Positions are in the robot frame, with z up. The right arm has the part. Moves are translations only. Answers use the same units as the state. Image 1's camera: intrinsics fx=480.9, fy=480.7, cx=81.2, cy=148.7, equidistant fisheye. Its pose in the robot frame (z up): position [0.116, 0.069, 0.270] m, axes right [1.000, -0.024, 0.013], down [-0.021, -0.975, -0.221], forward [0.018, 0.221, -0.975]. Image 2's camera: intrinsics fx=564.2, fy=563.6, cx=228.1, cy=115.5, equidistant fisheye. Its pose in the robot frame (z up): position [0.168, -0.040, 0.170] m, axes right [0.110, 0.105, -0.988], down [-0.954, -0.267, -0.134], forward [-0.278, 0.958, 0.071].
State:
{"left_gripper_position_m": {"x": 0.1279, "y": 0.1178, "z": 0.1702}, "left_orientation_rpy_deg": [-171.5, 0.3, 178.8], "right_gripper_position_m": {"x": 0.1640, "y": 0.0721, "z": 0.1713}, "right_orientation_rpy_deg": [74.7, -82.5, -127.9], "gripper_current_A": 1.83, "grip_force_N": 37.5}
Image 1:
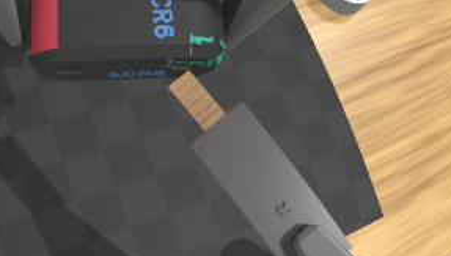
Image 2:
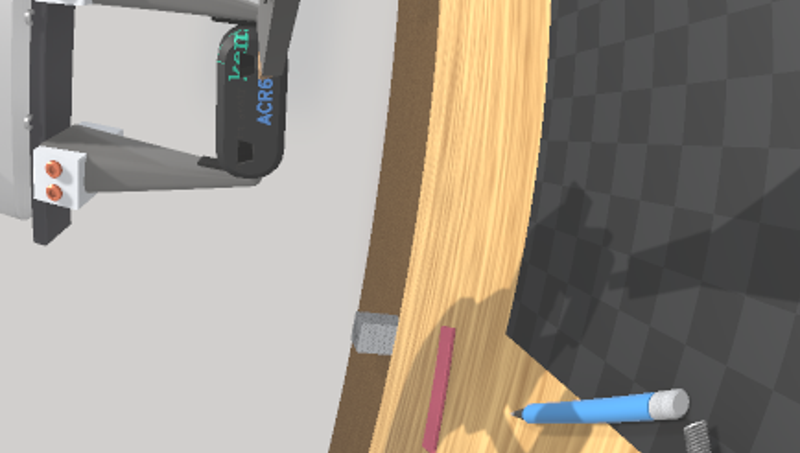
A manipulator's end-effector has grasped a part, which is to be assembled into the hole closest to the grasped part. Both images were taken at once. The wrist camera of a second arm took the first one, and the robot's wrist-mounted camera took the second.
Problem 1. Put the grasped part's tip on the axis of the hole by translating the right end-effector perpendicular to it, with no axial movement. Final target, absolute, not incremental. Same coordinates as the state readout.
{"x": 0.1645, "y": 0.0717, "z": 0.1758}
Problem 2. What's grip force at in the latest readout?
37.5 N
